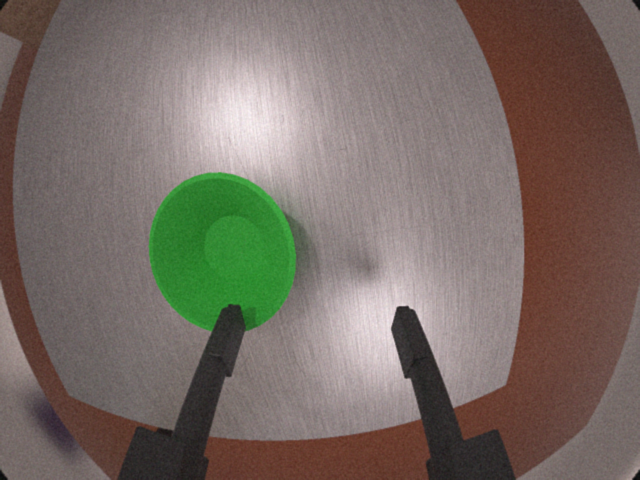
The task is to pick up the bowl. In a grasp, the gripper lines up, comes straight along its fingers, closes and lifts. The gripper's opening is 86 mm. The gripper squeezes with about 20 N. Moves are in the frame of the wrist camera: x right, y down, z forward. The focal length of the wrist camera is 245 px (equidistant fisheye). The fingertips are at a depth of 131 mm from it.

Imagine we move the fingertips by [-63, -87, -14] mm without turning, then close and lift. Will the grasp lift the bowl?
No.

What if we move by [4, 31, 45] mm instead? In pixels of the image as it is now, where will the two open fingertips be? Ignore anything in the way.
[268, 337] and [379, 337]

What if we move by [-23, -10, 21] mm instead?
[220, 291] and [350, 295]
